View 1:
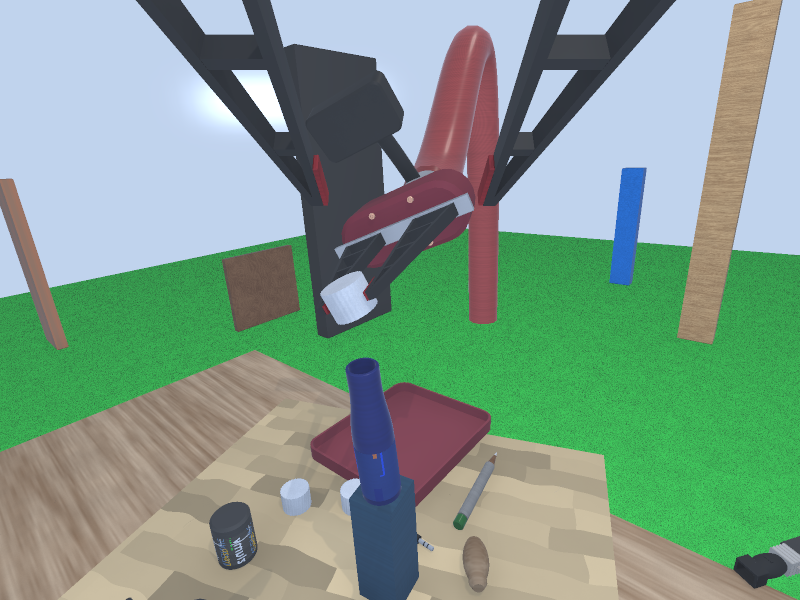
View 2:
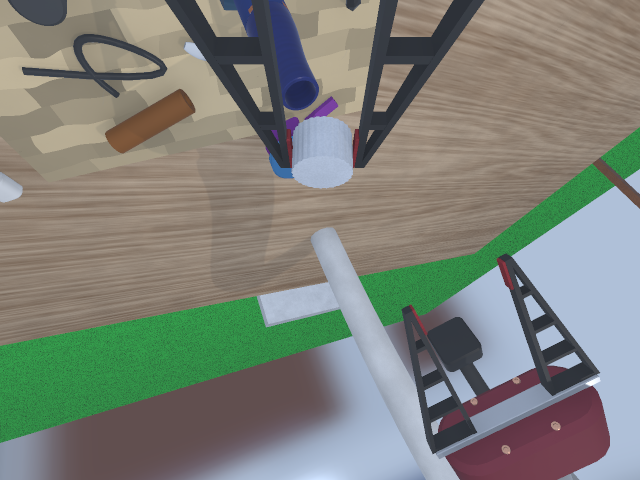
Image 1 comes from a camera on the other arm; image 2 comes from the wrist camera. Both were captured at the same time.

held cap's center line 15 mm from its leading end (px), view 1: (344, 288)
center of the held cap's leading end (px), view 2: (322, 136)

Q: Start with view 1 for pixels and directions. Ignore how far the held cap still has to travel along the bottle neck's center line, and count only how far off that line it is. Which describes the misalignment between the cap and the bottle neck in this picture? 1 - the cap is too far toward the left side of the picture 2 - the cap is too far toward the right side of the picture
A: 2

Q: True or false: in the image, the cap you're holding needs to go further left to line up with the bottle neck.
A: True

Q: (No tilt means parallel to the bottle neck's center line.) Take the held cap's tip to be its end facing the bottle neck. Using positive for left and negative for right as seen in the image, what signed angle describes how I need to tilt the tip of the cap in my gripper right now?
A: 19°

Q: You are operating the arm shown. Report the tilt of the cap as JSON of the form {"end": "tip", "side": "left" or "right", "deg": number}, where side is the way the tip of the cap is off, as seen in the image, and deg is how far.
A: {"end": "tip", "side": "right", "deg": 19}
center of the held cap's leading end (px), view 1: (357, 311)
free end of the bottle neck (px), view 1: (362, 366)
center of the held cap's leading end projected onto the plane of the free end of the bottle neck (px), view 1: (364, 361)
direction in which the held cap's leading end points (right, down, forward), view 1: [0.43, 0.84, 0.34]

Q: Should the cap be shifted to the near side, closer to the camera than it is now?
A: Yes
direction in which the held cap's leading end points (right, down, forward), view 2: [0.00, -0.94, 0.34]
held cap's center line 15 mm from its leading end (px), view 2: (322, 166)

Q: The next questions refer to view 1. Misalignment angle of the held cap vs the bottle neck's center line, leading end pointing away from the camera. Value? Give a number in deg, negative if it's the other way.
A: -5

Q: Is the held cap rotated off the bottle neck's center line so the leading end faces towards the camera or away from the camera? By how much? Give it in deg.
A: towards, 5 degrees
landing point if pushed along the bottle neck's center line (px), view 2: (299, 85)
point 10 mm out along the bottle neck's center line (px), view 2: (307, 109)
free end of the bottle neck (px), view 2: (300, 95)
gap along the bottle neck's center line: 32.3 mm
